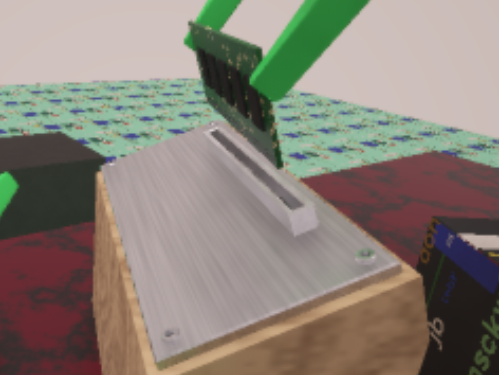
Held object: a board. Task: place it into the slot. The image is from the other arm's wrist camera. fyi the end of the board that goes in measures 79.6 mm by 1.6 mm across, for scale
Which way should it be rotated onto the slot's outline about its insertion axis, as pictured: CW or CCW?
CCW
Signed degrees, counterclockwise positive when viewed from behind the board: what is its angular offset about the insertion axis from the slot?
-3
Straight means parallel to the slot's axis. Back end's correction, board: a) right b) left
b
